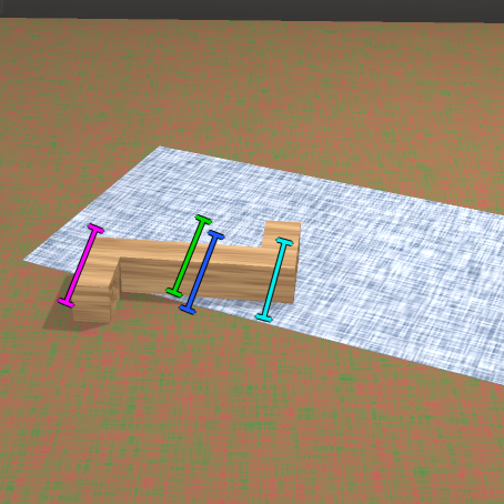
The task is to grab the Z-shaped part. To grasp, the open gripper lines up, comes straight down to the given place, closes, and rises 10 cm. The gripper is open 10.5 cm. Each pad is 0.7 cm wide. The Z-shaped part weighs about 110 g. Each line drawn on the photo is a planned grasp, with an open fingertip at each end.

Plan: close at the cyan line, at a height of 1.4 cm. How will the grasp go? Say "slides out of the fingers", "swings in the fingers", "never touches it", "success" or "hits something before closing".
hits something before closing
